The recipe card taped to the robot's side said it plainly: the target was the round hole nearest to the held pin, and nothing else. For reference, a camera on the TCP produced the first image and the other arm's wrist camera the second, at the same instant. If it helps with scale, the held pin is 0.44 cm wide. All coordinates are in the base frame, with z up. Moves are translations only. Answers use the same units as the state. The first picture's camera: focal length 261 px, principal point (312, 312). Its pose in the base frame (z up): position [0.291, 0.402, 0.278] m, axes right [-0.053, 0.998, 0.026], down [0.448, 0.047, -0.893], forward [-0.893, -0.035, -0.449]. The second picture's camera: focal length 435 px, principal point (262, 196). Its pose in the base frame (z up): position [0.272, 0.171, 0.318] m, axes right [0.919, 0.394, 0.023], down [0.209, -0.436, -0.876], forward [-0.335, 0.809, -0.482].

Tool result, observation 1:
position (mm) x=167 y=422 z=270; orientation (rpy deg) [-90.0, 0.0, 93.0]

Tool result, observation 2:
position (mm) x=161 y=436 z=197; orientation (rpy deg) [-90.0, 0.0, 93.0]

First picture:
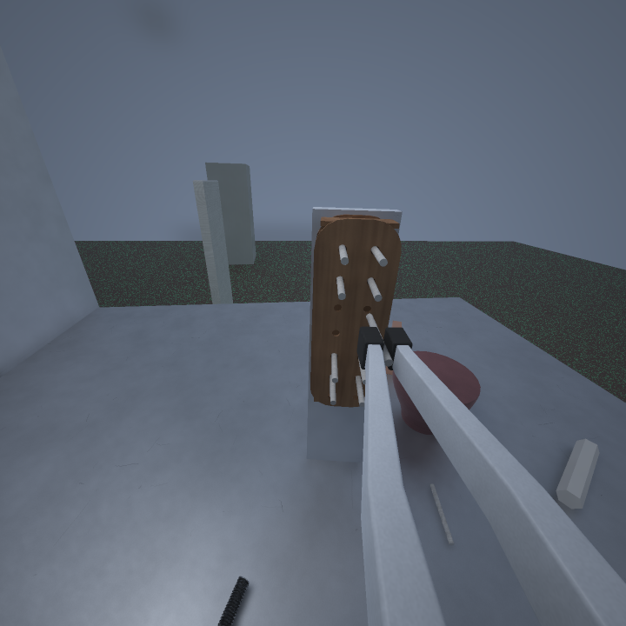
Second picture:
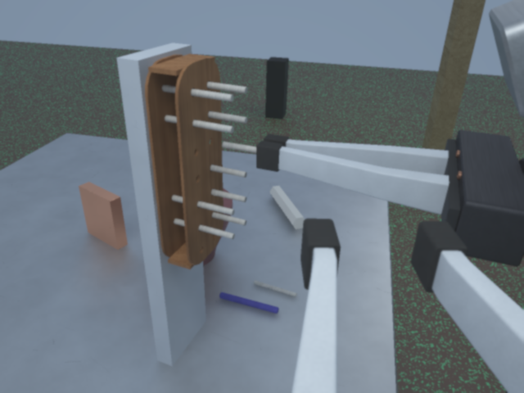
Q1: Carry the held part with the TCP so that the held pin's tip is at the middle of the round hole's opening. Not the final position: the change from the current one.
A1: x=-10 y=0 z=0
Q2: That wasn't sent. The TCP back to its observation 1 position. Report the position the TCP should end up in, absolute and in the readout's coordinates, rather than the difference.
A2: x=167 y=422 z=270
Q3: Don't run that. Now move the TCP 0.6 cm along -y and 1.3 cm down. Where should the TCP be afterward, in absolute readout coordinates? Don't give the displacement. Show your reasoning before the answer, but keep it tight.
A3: Now at x=161 y=436 z=197
Move by x=0 y=-6 z=-13
x: 161 + 0 = 161
y: 436 - 6 = 430
z: 197 - 13 = 184
Answer: x=161 y=430 z=184
